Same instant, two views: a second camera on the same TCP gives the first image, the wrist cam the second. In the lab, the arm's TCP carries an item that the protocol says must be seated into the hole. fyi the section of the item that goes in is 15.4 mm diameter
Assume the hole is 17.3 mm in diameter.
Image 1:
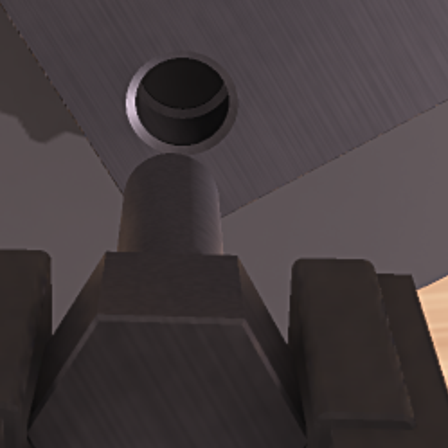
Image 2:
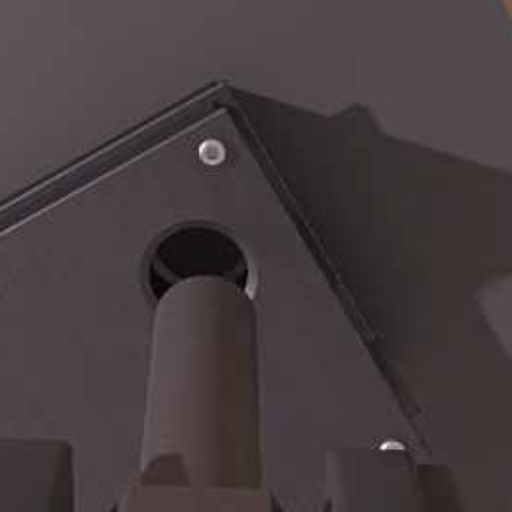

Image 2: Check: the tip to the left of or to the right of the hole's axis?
Right

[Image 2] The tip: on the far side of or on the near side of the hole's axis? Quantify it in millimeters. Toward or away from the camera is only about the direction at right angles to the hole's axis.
4.9 mm to the near side

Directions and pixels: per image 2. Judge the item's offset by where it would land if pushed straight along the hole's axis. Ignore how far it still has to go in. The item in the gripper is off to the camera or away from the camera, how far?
To the camera, 4.9 mm.

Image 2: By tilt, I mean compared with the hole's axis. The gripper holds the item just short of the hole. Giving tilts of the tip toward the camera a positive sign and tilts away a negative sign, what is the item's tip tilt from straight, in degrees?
+7°

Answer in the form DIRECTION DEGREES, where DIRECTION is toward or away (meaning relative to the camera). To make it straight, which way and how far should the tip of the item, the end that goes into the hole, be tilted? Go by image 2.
away 7
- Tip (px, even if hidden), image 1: x=171, y=195
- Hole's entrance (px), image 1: x=182, y=103
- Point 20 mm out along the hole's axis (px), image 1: x=181, y=146
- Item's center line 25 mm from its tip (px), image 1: x=170, y=248
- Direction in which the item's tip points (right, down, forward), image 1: [0.01, -0.19, 0.98]
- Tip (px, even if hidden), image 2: x=206, y=314
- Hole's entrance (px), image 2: x=198, y=275
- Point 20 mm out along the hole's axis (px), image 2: x=196, y=320
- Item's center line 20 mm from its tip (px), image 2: x=203, y=383
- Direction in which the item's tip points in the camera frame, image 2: [0.02, -0.41, 0.91]
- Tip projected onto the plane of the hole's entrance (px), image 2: x=207, y=249
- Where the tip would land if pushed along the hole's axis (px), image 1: x=173, y=128
